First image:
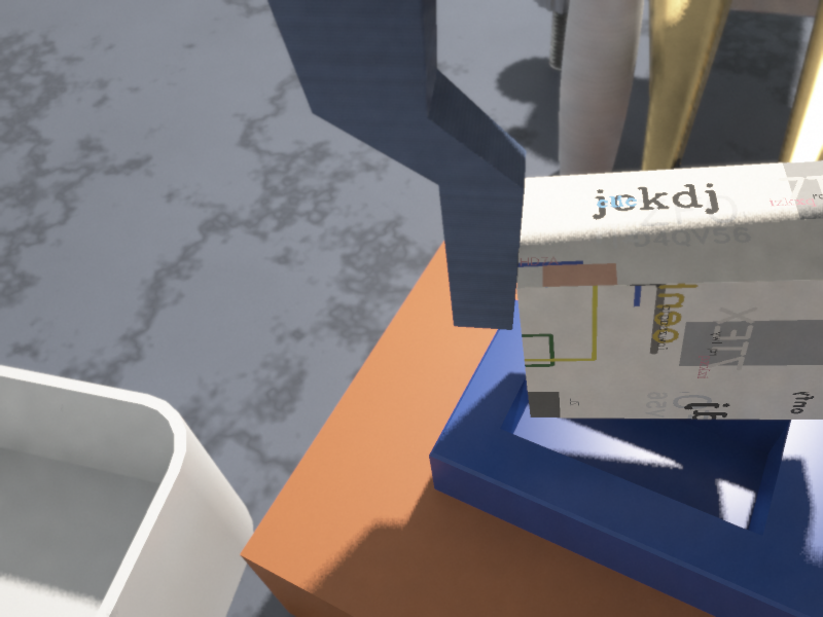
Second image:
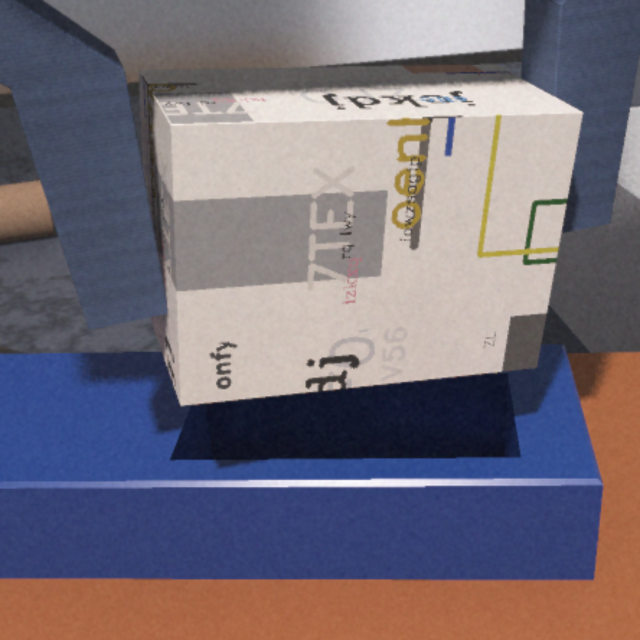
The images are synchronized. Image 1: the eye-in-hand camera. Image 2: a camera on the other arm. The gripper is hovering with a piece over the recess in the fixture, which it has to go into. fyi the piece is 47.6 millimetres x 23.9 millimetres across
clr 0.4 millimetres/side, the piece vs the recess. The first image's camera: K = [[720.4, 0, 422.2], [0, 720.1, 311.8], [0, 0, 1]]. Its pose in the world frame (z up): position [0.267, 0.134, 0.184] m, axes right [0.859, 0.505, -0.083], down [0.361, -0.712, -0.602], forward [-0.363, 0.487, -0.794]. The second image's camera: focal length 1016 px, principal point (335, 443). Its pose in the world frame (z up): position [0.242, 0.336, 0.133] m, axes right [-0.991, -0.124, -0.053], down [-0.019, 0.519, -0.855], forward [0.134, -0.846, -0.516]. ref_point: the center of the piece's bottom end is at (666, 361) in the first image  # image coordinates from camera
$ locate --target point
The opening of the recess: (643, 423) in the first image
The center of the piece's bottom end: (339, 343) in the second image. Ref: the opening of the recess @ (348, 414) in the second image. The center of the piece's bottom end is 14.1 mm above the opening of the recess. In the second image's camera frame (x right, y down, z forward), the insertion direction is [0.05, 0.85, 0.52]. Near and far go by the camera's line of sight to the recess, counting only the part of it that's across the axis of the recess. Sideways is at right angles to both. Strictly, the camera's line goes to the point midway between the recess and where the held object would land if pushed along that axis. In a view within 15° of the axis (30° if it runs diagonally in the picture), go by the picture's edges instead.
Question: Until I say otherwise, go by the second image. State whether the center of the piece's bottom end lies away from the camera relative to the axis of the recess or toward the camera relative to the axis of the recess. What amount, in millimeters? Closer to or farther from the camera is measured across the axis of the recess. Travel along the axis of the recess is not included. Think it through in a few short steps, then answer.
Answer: The second image: lower end at (339, 343), recess at (348, 414)
The first image: lower end at (666, 361), recess at (643, 423)
Let g be the gap along the axis, d the offset away from the second image's camera, and s the offset to the right in the second image
s ≈ -0.6 mm
In the second image it looks 9.6 mm out along the axis: 0.87 g + 0.49 d = 9.6
In the first image it looks 11.8 mm out along the axis: 0.5 g - 0.86 d - 0.05 s = 11.8
Solving: g = 14.1 mm, d = -5.5 mm
So: toward, 5.5 mm
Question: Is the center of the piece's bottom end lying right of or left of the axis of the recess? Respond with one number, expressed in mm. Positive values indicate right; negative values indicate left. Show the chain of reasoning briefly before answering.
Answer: Lower end at (339, 343), recess at (348, 414)
Gap along the axis ≈ 14.1 mm
Pushed straight in, it lands at (344, 432)
Its miss has a component of 4.4 px left
Scale that way ≈ 6.87 px/mm
Offset = 4.4 / 6.87 = 0.6 mm
So: -0.6
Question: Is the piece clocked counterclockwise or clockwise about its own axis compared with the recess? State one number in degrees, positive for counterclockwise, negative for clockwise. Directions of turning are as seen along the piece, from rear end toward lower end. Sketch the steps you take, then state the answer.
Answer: Across its lower end, its midline runs from (164, 360) to (498, 328)
Matched to the recess, that would run from (166, 330) to (514, 357)
So it's rolled about 21° counterclockwise
So: 21
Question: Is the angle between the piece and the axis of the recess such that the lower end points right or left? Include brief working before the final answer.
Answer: Lower end at (339, 343)
30 mm back along its center line: (353, 120)
If it were straight, that would be at (326, 119)
The difference has a component of 26.2 px right
At about 8.3 px/mm, that's 26.2 / 8.3 = 3.2 mm
Its rear end leans asin(3.2 / 30) = 6° that way, so its lower end points left
So: left
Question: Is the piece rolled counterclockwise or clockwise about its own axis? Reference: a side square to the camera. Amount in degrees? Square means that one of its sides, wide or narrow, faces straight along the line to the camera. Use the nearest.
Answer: counterclockwise, 19 deg
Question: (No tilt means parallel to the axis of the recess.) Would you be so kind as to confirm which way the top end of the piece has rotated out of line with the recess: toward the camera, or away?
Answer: Toward
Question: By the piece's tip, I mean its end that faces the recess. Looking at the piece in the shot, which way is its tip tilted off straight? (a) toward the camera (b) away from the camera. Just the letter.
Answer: b
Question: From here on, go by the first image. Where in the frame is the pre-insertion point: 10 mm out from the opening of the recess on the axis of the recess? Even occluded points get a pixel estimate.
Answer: (652, 396)
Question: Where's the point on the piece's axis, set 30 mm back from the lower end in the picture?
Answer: (683, 239)
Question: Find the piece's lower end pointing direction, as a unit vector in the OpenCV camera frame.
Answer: [0.17, 0.65, 0.74]
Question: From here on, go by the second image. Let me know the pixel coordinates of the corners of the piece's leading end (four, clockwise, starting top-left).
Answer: (151, 320), (465, 294), (536, 368), (180, 406)
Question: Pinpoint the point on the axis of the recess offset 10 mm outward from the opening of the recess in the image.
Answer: (344, 353)
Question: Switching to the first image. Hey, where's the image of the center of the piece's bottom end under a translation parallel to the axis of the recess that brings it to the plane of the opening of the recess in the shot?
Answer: (653, 401)
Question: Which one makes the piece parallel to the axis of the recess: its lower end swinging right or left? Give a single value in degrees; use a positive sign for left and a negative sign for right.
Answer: 6
